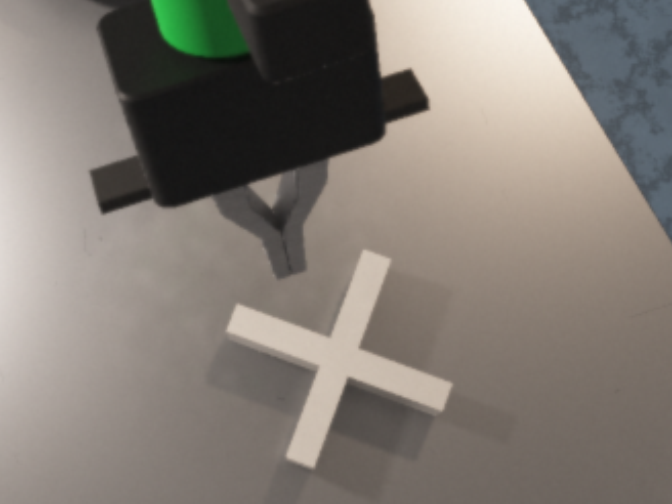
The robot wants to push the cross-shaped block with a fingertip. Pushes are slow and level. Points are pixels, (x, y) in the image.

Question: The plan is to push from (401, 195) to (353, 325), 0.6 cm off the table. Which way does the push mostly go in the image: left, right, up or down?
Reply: down

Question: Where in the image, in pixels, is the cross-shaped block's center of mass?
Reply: (337, 360)

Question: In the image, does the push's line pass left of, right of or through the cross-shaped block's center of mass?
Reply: Through it

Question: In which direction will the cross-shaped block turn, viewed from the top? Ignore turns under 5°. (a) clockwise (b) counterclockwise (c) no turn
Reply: c
